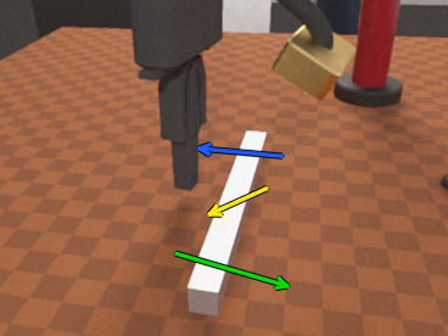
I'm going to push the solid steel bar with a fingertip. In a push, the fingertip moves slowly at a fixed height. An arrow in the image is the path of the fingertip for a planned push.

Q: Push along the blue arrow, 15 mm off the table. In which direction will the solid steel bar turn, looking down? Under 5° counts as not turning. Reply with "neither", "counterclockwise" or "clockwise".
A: counterclockwise
